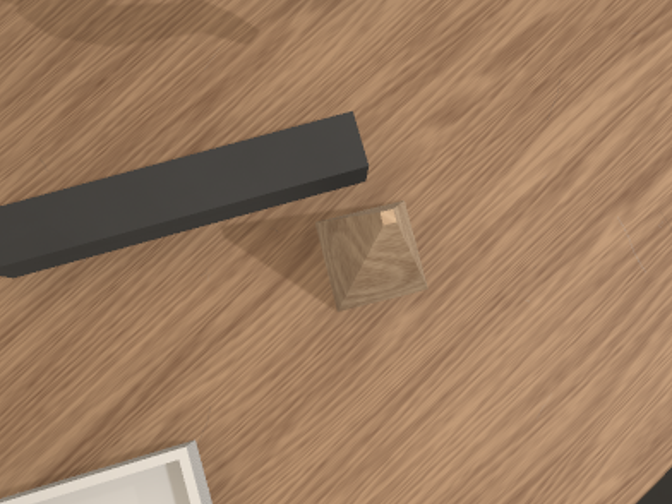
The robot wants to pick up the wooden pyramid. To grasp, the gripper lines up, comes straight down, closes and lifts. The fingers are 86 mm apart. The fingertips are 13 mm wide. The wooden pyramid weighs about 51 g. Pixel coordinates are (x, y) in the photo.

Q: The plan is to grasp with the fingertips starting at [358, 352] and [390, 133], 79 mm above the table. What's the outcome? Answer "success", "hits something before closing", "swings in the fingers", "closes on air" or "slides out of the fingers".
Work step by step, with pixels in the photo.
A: Way in: clear.
The fingers overlap it by 18 mm from their tips.
Width at the pads: 16 mm
Once gripped, the pads press on it about 15° from head-on.
Weight: about 51 g
Center of mass: [374, 247], 2 mm horizontally from the middle of where it's gripped
The pads can hold that.
Answer: success
